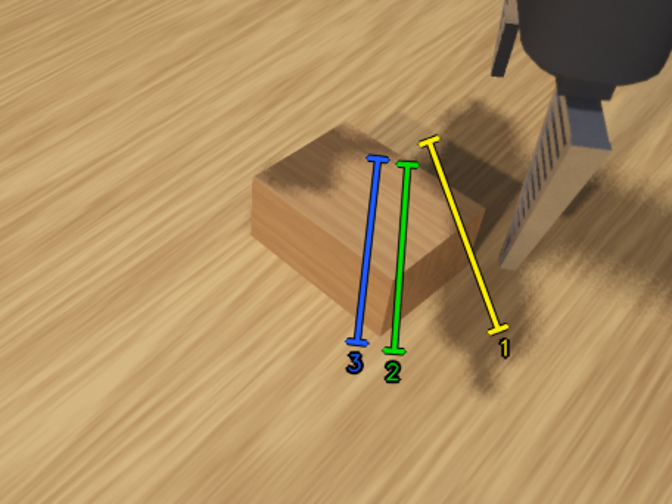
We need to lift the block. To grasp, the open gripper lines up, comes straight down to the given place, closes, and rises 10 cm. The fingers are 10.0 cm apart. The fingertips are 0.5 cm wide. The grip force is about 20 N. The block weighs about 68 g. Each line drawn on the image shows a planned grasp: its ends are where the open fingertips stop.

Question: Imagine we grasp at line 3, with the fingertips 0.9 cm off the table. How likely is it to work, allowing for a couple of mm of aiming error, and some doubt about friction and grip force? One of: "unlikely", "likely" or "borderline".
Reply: likely
